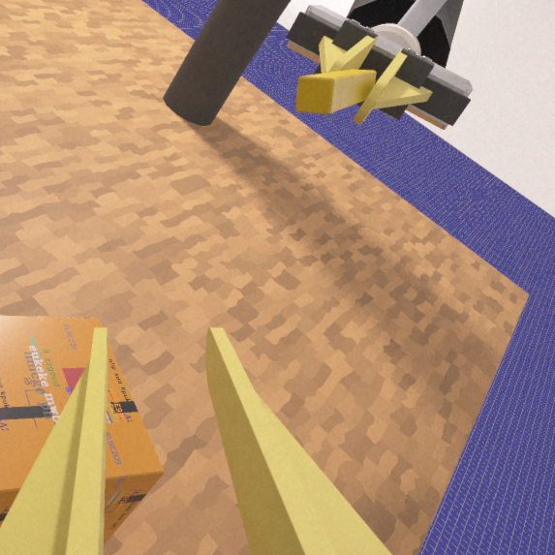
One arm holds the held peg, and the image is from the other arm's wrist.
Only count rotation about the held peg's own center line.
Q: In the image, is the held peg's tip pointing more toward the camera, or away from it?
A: Toward
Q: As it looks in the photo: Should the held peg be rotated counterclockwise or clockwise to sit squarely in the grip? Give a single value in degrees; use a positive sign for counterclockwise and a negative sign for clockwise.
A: -25
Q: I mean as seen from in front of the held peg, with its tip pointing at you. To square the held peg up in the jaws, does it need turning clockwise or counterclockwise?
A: Clockwise
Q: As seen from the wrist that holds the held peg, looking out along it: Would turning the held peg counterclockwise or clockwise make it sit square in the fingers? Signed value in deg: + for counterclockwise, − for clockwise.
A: 25
